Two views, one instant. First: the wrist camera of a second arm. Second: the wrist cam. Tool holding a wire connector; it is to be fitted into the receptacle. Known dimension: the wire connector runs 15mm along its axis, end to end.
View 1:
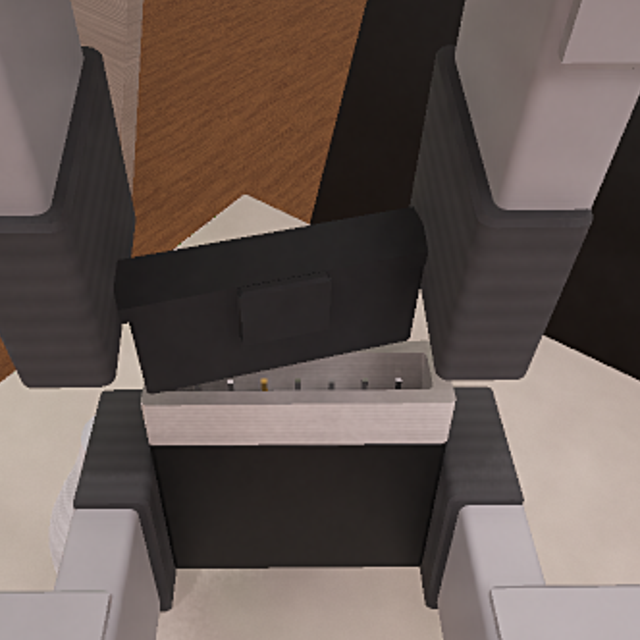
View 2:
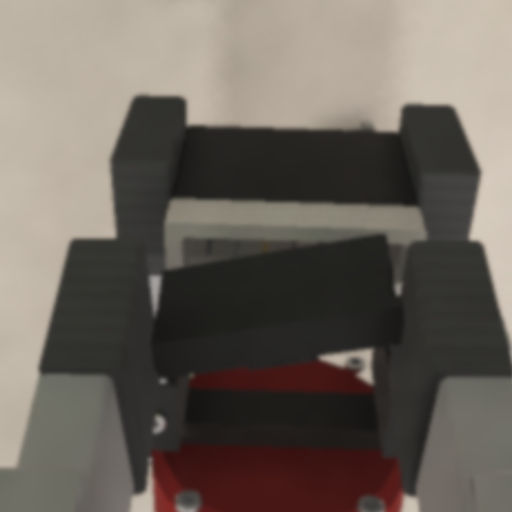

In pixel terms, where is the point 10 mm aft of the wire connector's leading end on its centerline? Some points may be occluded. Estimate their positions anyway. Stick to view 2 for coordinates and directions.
[275, 318]
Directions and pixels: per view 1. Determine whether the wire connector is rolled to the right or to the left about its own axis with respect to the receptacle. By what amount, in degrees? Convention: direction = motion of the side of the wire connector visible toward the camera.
15° right
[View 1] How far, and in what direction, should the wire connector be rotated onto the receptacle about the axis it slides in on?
15 degrees clockwise
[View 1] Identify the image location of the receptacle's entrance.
[297, 371]
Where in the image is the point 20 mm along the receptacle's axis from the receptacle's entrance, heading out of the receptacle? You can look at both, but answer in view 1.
[297, 226]
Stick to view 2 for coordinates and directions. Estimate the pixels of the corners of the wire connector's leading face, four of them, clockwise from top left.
[160, 269], [386, 231], [392, 265], [174, 301]
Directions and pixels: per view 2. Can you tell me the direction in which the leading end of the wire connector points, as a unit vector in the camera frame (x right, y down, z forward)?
[0.01, -0.70, 0.71]
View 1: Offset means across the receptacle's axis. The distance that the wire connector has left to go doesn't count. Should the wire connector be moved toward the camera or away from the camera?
toward the camera
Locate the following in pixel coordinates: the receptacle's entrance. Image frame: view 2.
[293, 261]
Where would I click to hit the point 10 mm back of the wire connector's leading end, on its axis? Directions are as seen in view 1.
[274, 287]
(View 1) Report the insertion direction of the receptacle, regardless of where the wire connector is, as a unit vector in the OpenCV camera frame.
[0.00, 0.70, 0.72]
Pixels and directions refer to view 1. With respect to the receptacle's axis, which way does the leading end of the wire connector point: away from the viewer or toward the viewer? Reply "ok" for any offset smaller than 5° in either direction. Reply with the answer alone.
away
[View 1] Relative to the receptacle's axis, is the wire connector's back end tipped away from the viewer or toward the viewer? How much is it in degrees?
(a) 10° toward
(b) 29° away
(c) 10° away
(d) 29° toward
a
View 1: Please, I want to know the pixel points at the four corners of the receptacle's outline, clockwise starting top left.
[168, 354], [426, 352], [433, 389], [162, 391]
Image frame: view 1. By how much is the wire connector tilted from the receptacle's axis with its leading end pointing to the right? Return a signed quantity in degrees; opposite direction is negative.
0
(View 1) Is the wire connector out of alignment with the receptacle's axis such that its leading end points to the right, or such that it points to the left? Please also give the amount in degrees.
0°
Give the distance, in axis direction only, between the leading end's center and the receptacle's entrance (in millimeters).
3
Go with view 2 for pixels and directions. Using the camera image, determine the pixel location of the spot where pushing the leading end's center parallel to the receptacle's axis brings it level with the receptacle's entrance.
[276, 255]
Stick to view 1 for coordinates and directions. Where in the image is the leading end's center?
[276, 347]
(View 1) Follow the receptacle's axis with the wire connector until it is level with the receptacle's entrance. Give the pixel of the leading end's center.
[276, 367]
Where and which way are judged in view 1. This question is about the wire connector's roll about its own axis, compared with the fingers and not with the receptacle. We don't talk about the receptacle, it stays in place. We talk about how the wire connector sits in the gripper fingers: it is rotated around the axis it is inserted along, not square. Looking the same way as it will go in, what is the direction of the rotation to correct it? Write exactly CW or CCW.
CW
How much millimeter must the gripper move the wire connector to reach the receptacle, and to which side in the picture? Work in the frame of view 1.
3 mm to the right
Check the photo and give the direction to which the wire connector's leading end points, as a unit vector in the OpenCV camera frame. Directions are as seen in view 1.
[-0.01, 0.56, 0.83]
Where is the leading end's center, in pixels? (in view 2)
[276, 267]
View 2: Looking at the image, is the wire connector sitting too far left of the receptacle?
Yes
